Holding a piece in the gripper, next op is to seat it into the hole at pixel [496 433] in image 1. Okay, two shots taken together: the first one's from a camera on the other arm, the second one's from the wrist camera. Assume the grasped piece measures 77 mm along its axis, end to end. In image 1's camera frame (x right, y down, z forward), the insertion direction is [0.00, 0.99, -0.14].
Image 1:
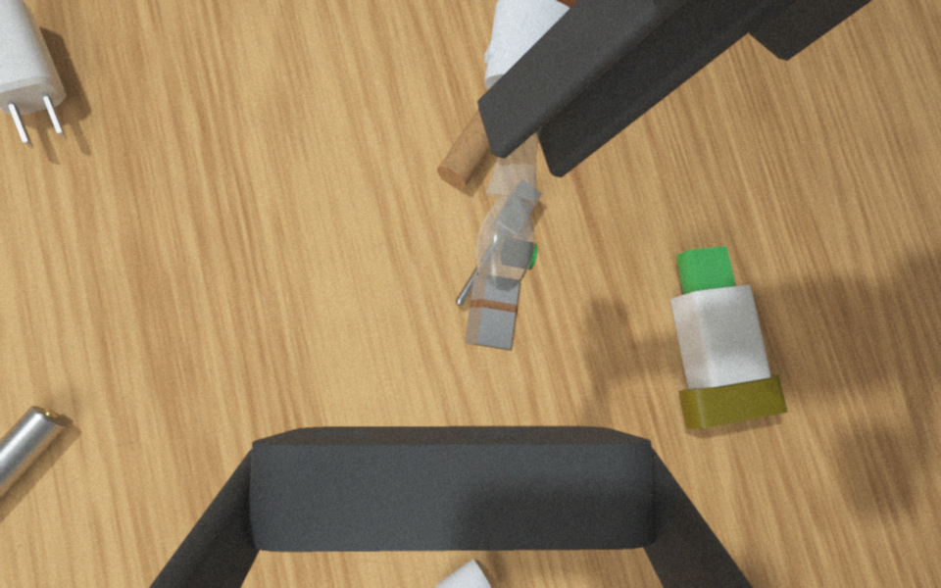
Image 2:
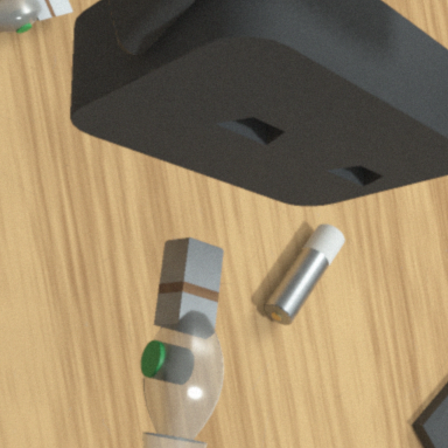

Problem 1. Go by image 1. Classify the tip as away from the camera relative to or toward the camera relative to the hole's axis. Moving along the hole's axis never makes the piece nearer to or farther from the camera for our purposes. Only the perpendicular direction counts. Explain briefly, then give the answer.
Image 1: tip at (491, 347), hole at (496, 433)
Image 2: tip at (199, 245), hole at (255, 129)
Let g be the gap along the axis, d the offset away from image 1's camera, and s the offset to the right in image 1
s ≈ -1.0 mm
In image 1 it looks 18.0 mm out along the axis: 1.0 g + 0.08 d = 18.0
In image 2 it looks -9.6 mm across the axis (right is positive): -0.79 d - 0.61 s = -9.6
Solving: g = 17.0 mm, d = 12.9 mm
Answer: away

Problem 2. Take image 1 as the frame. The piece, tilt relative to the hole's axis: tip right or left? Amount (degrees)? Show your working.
Tip at (491, 347)
50 mm back along its center line: (521, 126)
If it were straight, that would be at (490, 123)
The difference has a component of 31.8 px right
At about 4.46 px/mm, that's 31.8 / 4.46 = 7.1 mm
Its back end leans asin(7.1 / 50) = 8° that way, so its tip points left
Answer: left, 8°

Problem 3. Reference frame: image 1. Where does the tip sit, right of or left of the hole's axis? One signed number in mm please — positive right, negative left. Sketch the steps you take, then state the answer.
Tip at (491, 347), hole at (496, 433)
Gap along the axis ≈ 17.1 mm
Pushed straight in, it lands at (491, 428)
Its miss has a component of 5.2 px left
Scale that way ≈ 5.02 px/mm
Offset = 5.2 / 5.02 = 1.0 mm
Answer: -1.0

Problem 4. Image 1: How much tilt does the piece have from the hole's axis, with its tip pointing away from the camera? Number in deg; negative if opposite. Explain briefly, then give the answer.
If it were straight, the piece would be seen about 93° from end-on
It's seen about 94° from end-on
Its back end leans 94 - 93 = 1° away from the camera, so its tip points toward the camera
Answer: -1

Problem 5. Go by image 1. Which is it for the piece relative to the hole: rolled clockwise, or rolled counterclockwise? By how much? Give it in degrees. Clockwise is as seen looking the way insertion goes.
counterclockwise, 11°
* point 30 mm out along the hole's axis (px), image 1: (495, 277)
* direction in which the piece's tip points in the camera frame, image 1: [-0.14, 0.98, -0.14]
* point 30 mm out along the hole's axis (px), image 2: (255, 312)
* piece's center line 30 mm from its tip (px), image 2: (177, 420)
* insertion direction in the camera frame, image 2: [0.02, -0.99, 0.16]
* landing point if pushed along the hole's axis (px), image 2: (200, 150)

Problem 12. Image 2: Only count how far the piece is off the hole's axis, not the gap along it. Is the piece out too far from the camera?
Yes

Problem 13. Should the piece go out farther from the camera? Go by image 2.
No
